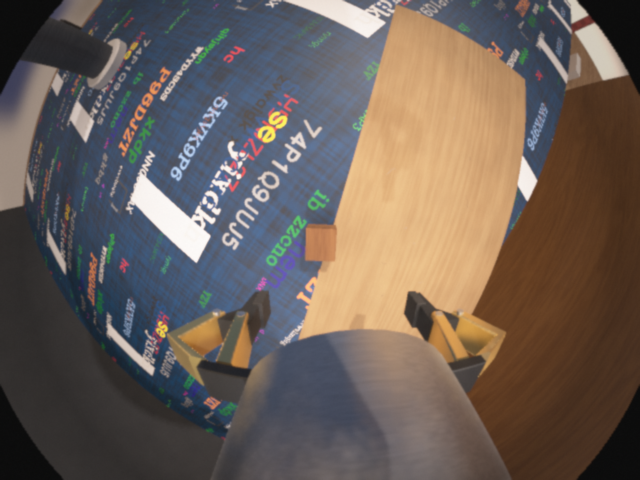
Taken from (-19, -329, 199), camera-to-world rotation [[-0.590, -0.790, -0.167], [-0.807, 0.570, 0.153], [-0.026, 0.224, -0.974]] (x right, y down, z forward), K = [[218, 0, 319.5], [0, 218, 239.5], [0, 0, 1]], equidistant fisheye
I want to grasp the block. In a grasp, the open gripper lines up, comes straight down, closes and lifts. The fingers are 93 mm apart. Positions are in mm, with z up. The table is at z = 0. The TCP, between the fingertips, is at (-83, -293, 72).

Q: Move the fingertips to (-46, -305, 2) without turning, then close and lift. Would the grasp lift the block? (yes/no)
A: yes

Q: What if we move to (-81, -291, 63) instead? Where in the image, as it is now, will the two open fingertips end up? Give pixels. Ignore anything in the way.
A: (268, 295) and (397, 296)

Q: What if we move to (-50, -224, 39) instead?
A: (203, 292) and (301, 299)

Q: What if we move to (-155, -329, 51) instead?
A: (364, 329) and (459, 320)

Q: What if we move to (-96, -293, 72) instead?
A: (281, 316) and (411, 315)

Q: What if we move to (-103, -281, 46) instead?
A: (282, 311) and (393, 312)

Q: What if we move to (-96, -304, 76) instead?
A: (293, 311) and (427, 308)

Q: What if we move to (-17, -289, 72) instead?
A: (204, 228) and (347, 228)

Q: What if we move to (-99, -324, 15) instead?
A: (322, 267) and (419, 266)
